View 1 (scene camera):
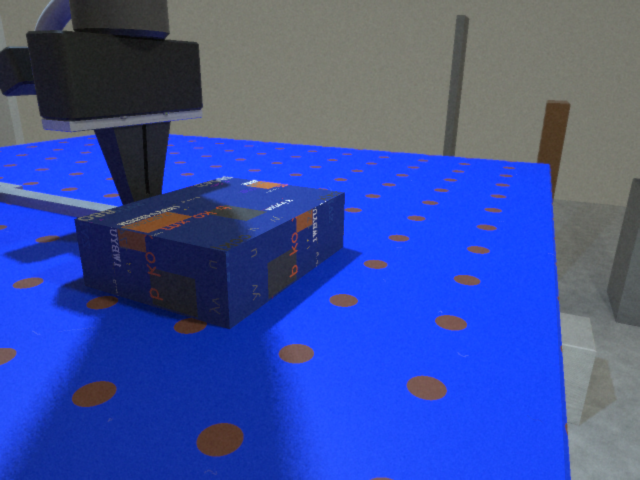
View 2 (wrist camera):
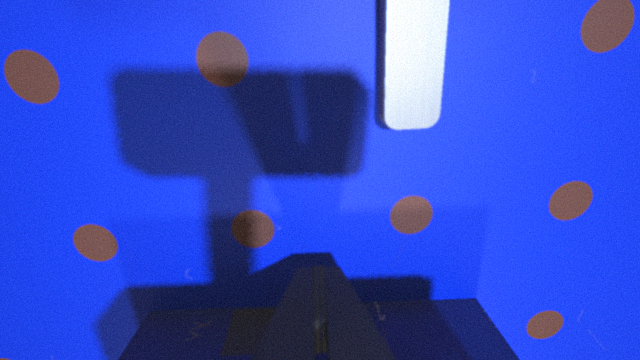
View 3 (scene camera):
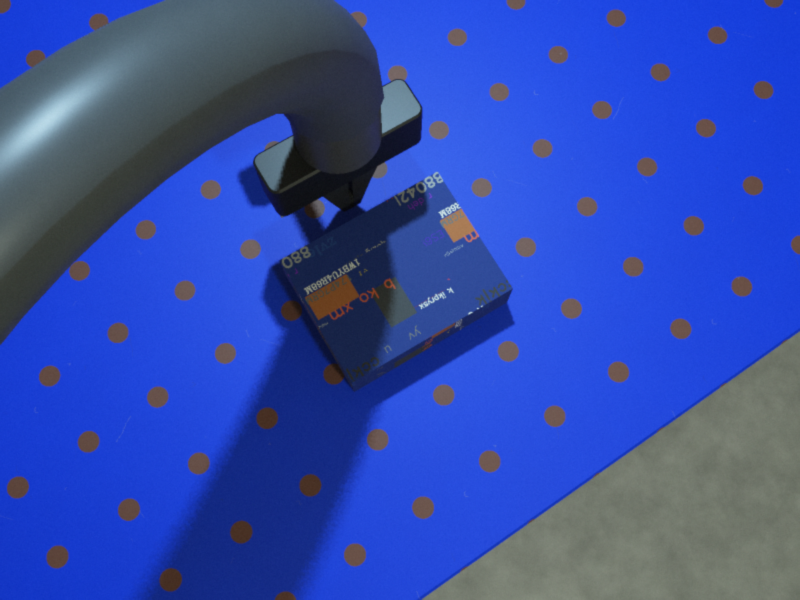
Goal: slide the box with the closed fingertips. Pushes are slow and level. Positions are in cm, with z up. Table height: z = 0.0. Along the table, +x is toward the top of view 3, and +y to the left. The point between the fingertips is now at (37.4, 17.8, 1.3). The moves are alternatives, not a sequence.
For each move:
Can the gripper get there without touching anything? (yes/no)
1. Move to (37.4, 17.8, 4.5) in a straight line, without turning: yes
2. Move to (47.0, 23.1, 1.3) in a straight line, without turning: yes
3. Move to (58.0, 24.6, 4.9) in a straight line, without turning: yes
